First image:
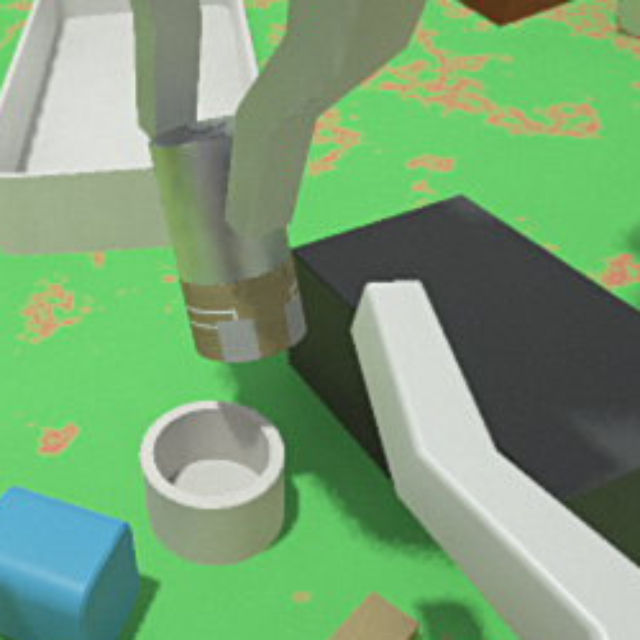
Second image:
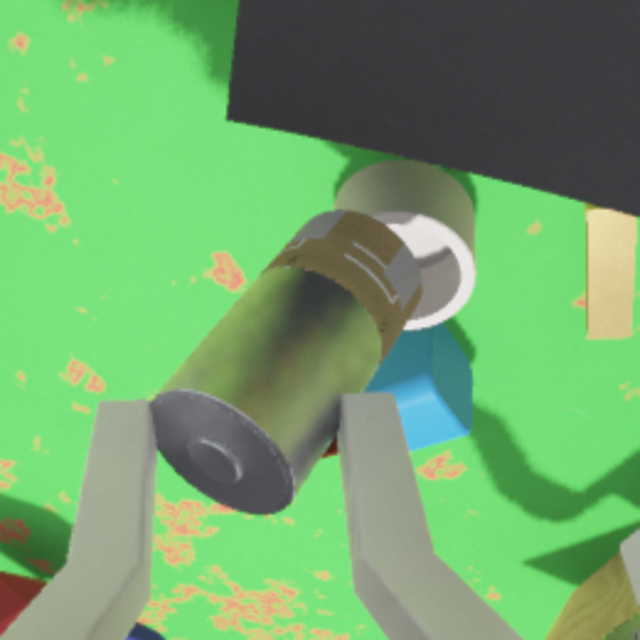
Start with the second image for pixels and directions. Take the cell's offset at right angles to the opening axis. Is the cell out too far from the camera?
No
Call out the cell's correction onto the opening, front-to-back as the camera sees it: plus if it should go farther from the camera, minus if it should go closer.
+16.9 mm
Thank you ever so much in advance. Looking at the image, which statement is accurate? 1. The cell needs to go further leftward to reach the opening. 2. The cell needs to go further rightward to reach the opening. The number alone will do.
2
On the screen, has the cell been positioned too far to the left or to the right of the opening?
It has been positioned too far to the left.
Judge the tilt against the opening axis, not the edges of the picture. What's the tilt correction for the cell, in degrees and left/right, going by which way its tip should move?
19° left
